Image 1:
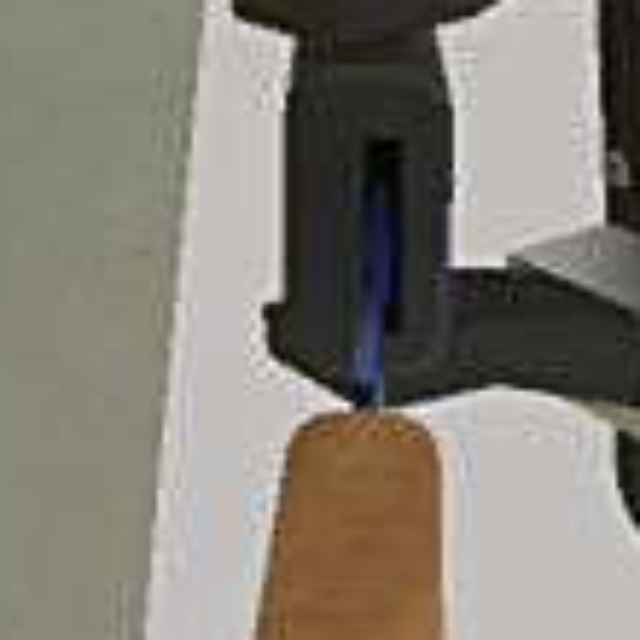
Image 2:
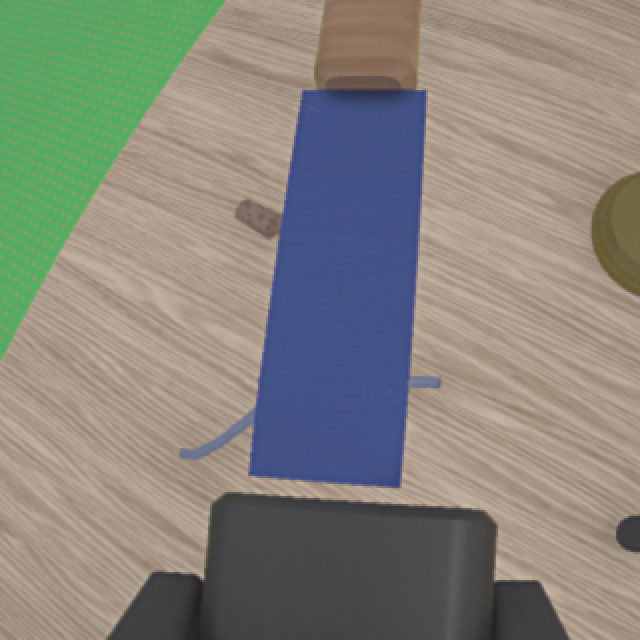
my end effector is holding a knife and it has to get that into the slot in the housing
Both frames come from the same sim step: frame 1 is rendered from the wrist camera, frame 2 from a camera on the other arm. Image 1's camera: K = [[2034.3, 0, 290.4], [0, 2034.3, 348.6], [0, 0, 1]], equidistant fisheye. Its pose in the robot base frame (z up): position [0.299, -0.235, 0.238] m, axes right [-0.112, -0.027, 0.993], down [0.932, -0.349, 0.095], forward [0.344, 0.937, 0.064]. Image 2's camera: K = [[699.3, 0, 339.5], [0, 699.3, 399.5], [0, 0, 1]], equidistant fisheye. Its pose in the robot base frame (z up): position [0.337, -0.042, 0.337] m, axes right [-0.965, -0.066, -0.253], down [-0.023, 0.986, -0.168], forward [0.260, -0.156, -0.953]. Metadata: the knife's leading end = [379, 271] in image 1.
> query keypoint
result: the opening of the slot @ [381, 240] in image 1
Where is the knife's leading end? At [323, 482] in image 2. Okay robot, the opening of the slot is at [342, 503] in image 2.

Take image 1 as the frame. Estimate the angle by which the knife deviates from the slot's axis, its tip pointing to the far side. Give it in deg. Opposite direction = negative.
0.9
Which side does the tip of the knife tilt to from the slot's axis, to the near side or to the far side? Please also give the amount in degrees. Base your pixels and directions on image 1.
far side, 0.9°
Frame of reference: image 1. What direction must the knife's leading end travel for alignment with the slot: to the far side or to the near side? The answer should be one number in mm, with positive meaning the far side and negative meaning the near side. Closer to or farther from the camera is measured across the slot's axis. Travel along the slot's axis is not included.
-2.5
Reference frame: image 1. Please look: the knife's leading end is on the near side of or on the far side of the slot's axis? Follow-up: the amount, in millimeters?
far side, 2.5 mm
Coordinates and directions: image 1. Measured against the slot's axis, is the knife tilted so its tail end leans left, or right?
left
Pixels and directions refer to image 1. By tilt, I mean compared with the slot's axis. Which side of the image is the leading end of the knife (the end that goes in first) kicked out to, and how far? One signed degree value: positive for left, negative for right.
-1.8°
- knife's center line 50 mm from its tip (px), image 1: [364, 466]
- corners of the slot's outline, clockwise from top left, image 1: [363, 141], [401, 142], [398, 336], [361, 336]
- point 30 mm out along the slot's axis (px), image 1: [385, 343]
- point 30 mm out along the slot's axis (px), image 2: [362, 260]
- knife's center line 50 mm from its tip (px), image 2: [361, 122]
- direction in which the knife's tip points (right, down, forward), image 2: [-0.10, 0.97, -0.24]
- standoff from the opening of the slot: 2.3 mm
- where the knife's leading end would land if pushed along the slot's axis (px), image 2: [321, 502]
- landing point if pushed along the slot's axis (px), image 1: [379, 264]
